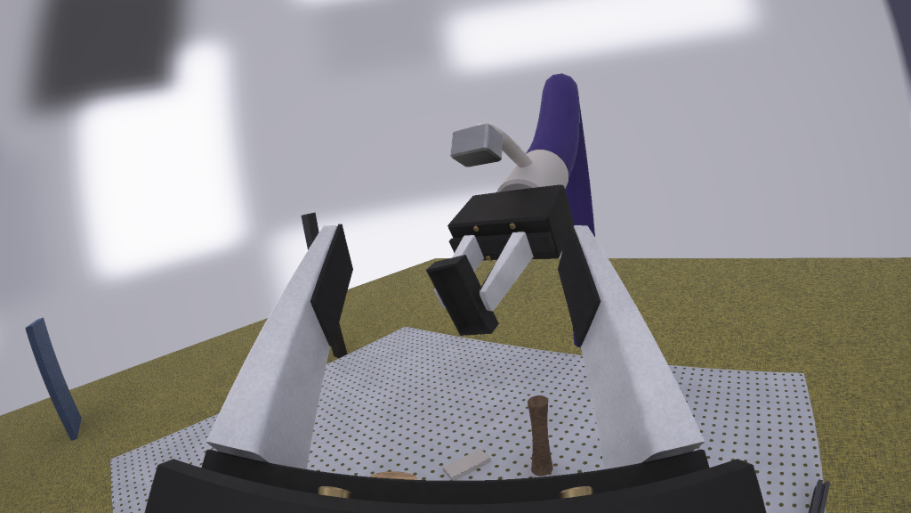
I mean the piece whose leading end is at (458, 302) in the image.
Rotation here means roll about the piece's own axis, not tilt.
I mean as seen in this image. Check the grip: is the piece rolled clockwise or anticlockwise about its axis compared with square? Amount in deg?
Anticlockwise, 10.2°
